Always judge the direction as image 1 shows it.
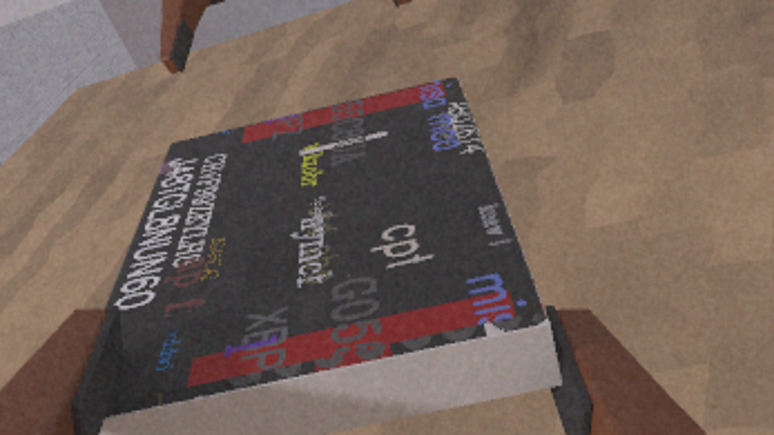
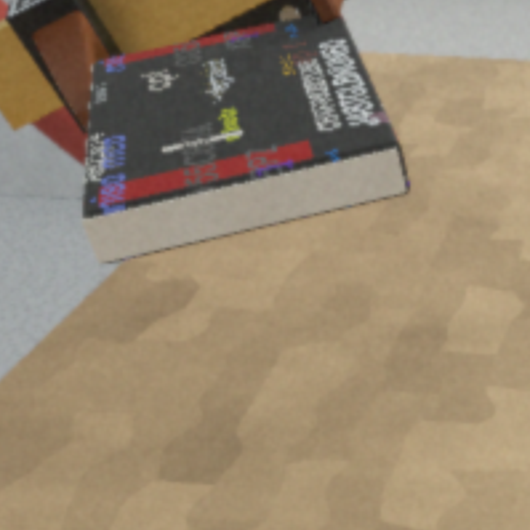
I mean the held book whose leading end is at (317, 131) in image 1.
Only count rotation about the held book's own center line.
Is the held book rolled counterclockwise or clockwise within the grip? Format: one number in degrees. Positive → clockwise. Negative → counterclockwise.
-14
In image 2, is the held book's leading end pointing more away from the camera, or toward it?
toward
